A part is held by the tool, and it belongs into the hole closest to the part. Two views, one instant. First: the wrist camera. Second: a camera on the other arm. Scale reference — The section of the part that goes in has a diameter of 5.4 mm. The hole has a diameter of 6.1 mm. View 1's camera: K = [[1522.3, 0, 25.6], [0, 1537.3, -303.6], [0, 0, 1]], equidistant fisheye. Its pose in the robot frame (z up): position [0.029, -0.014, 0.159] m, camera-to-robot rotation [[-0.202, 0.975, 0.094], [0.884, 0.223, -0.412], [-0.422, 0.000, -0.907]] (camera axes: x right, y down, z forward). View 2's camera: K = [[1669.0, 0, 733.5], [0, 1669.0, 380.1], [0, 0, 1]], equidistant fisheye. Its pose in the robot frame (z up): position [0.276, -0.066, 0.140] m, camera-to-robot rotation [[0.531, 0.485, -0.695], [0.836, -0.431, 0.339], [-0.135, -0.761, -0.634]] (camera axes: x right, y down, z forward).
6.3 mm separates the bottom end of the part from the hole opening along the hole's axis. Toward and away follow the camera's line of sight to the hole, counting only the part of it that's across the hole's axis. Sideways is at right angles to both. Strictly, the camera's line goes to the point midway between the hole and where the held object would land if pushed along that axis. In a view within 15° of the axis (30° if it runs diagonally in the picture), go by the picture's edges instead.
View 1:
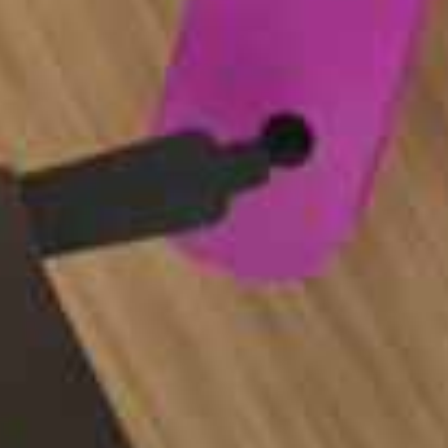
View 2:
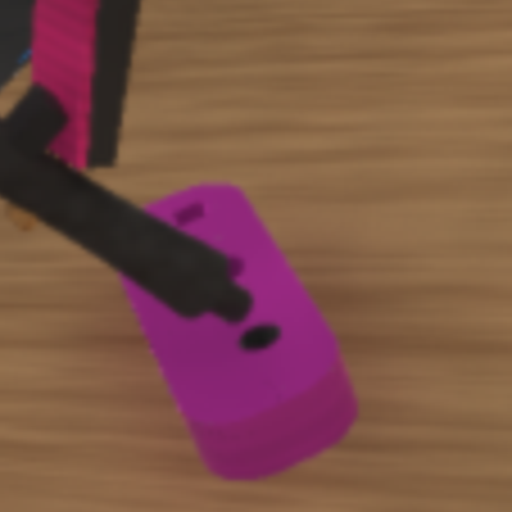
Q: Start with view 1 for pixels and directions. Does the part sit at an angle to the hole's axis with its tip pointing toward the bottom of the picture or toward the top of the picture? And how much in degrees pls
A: 0°
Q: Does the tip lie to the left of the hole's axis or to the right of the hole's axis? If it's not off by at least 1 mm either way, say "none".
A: left
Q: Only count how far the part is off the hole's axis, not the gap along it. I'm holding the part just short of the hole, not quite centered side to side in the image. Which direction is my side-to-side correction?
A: Rightward.
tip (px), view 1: (255, 162)
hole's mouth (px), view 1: (285, 140)
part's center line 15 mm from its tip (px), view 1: (138, 192)
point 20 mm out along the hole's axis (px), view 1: (227, 199)
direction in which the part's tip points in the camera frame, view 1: [0.83, 0.00, 0.56]
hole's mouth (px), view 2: (259, 337)
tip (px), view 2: (240, 308)
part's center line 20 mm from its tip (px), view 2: (136, 244)
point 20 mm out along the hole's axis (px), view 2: (215, 219)
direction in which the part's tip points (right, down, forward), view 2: [0.47, 0.38, 0.79]
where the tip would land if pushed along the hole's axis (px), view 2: (254, 343)
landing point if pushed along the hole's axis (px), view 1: (273, 145)
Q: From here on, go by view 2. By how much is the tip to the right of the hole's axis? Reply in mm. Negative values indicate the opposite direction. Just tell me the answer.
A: -1
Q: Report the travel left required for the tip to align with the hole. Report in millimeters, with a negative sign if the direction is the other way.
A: -1
